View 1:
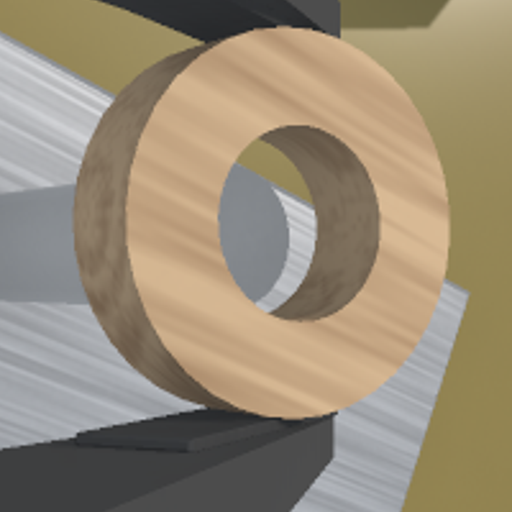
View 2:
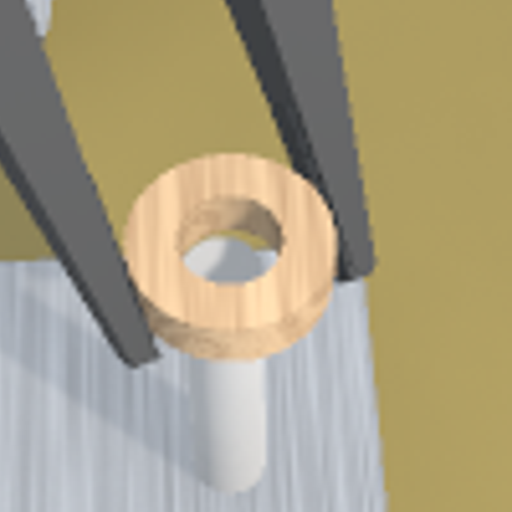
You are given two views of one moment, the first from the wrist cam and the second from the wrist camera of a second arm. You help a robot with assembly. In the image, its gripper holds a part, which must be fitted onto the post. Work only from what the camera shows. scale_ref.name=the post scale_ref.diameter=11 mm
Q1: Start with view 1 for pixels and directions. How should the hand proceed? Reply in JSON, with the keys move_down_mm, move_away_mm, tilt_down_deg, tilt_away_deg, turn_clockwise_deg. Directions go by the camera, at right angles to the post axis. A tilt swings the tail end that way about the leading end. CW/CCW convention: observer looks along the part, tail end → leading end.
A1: {"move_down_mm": 0.7, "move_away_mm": -1.0, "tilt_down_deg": 0, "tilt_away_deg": 0, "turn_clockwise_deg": 0}
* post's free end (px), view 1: (228, 237)
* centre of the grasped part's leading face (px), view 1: (241, 227)
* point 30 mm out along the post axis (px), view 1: (504, 224)
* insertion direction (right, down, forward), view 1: [-0.61, -0.01, 0.79]
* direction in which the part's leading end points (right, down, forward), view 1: [-0.62, -0.01, 0.78]
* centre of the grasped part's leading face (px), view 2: (230, 273)
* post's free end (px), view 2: (222, 271)
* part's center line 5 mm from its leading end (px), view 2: (230, 253)
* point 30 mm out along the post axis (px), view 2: (217, 135)
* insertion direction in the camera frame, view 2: [0.03, 0.59, 0.80]
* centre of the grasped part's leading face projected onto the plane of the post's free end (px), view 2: (230, 274)
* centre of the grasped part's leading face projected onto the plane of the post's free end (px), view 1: (239, 227)
